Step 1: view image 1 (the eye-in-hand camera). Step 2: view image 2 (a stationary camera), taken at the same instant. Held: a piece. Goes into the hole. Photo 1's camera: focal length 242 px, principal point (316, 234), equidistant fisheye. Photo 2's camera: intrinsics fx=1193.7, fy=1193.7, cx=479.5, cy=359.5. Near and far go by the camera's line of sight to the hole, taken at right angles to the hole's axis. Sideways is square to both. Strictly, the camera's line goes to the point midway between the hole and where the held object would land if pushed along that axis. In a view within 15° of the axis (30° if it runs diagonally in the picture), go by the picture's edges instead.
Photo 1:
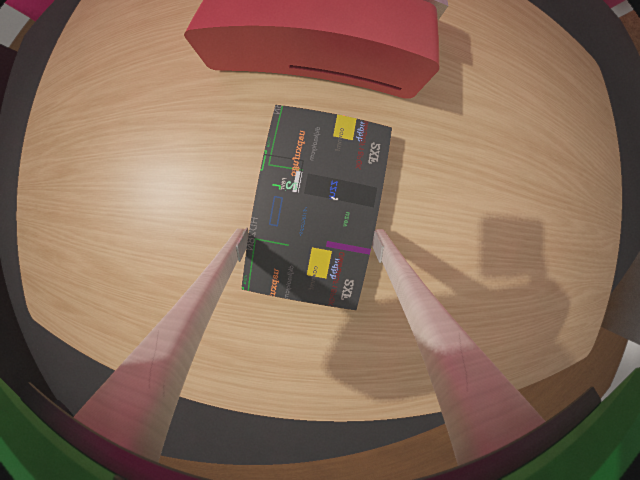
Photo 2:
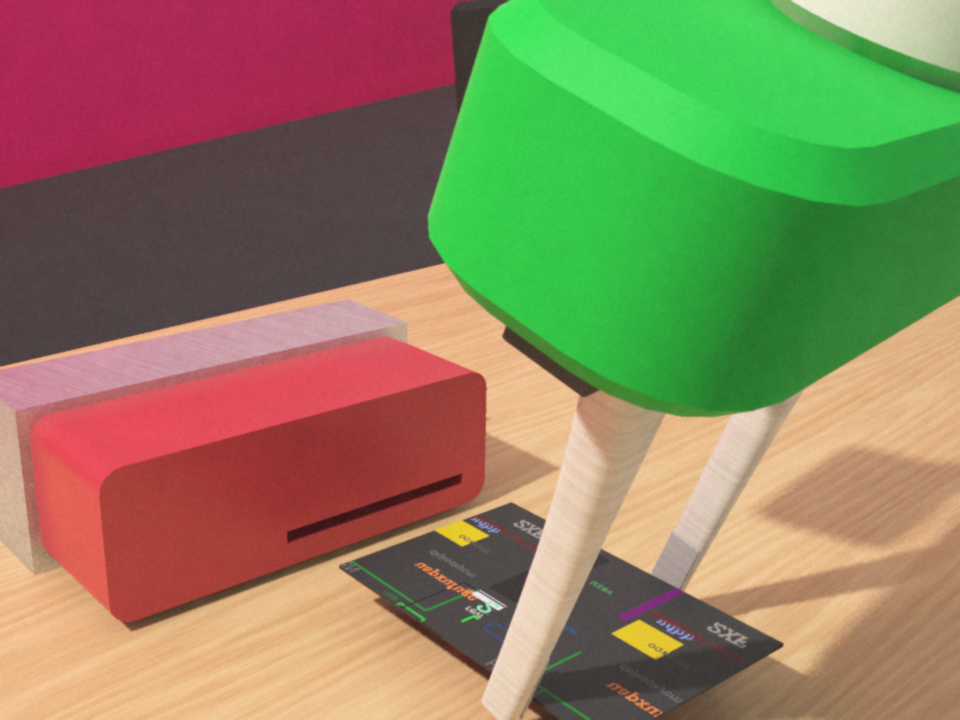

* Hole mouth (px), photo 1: (345, 75)
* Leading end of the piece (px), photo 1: (334, 113)
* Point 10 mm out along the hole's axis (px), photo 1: (342, 91)
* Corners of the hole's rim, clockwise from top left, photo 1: (288, 64), (402, 88), (399, 91), (288, 68)
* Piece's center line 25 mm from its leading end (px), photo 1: (324, 166)
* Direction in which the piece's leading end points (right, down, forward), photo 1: [0.19, -0.98, -0.09]
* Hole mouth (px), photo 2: (379, 506)
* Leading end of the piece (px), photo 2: (429, 533)
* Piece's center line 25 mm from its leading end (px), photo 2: (496, 572)
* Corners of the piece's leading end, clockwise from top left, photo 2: (343, 563), (507, 503), (506, 506), (343, 566)
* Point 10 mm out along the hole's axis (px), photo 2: (402, 520)
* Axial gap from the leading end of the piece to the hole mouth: 23.7 mm
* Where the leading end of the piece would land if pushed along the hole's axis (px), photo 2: (373, 500)
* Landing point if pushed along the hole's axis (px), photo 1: (342, 72)

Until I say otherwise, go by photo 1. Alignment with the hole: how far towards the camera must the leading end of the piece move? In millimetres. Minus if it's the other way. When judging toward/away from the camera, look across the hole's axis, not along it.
-2.4

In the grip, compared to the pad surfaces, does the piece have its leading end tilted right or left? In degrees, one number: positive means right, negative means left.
10
